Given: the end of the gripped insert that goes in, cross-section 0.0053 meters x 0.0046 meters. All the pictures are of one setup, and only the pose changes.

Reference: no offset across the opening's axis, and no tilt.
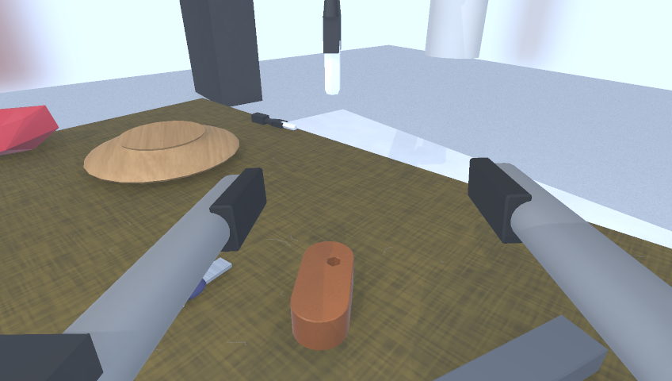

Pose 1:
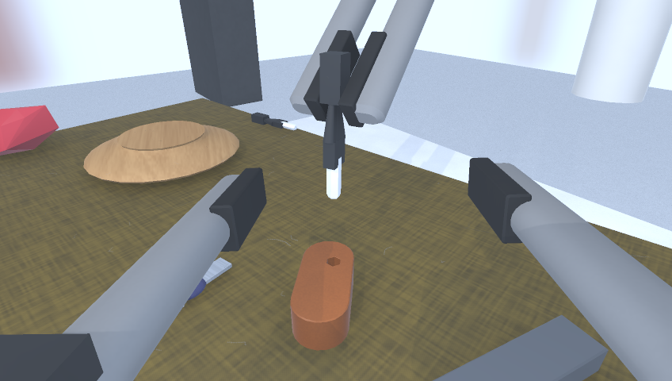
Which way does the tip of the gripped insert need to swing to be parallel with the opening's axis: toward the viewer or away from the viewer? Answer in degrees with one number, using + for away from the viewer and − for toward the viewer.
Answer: 2

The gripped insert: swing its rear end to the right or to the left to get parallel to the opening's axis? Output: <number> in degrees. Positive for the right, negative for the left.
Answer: -1

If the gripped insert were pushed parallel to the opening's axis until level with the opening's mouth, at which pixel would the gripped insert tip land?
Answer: [334, 259]

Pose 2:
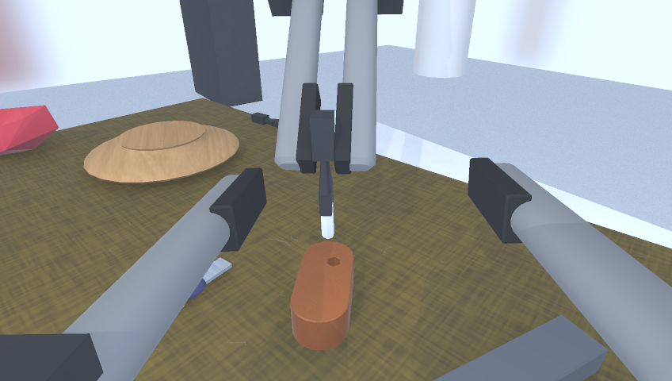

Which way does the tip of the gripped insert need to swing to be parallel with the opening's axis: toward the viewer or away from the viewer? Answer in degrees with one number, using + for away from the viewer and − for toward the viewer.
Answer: -3

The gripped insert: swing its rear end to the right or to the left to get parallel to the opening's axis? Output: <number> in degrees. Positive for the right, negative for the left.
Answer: 2

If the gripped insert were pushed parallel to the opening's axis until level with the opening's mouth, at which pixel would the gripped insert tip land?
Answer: [328, 257]

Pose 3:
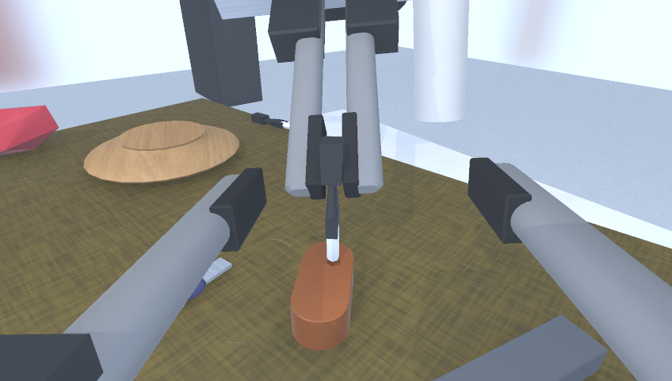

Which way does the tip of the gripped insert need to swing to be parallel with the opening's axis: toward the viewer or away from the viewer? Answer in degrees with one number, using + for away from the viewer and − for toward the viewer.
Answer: 0

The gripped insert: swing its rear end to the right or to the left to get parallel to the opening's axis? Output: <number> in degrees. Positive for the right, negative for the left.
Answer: 0

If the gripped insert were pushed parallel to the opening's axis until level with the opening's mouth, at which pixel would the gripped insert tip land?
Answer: [333, 261]

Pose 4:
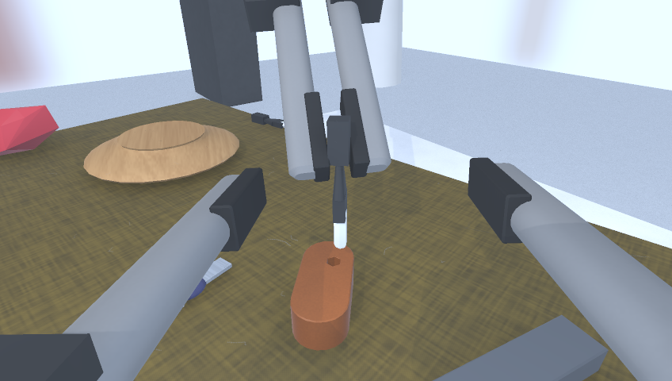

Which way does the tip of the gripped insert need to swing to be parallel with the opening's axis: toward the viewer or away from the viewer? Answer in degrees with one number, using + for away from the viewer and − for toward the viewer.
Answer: 3

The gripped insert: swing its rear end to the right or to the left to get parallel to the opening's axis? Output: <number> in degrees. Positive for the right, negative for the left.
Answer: 1

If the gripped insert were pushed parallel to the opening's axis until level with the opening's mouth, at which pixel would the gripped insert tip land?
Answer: [340, 263]

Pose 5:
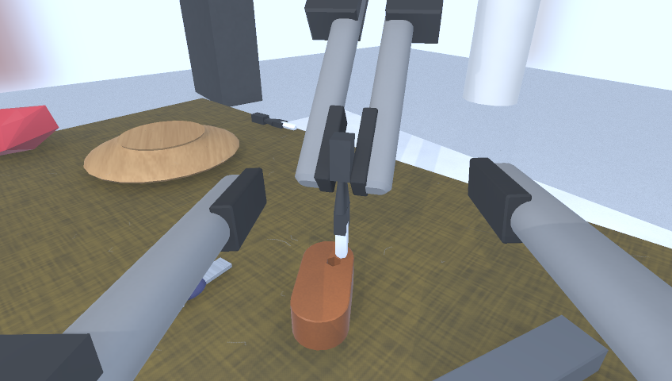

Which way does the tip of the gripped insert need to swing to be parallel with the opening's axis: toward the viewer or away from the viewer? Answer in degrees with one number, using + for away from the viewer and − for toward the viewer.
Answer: 0

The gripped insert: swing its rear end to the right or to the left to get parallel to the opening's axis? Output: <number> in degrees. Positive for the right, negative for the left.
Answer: 0

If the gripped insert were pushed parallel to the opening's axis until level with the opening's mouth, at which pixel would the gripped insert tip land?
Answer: [341, 260]

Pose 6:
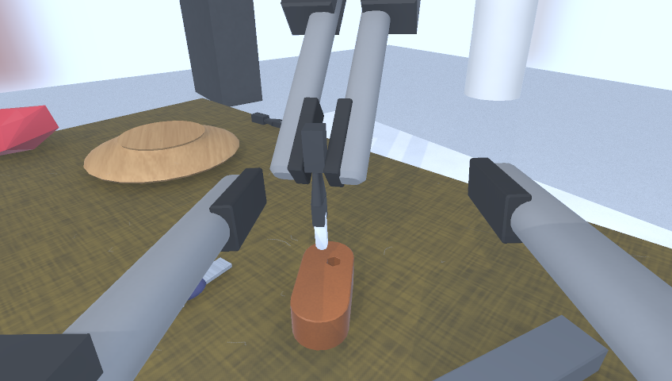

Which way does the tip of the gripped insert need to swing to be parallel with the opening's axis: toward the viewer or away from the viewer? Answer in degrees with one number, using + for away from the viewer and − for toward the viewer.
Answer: 0

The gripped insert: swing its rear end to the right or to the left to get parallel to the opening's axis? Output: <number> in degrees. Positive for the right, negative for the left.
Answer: 2

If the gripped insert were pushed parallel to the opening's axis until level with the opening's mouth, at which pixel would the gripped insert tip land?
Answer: [322, 258]

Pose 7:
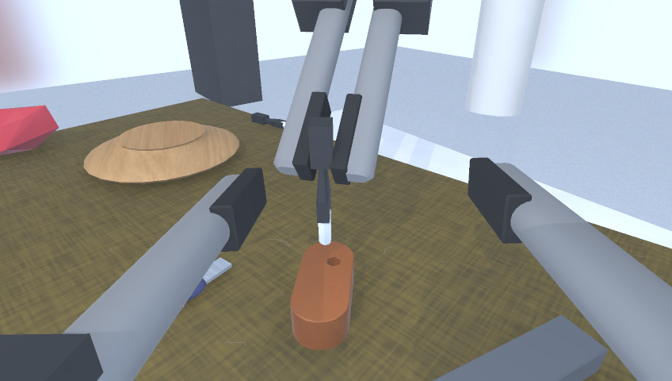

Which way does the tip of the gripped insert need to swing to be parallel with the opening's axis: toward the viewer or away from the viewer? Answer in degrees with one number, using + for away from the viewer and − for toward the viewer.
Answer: -5

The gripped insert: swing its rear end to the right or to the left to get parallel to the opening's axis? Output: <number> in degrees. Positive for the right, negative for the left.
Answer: 1

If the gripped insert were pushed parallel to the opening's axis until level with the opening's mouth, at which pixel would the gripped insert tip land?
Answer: [325, 261]
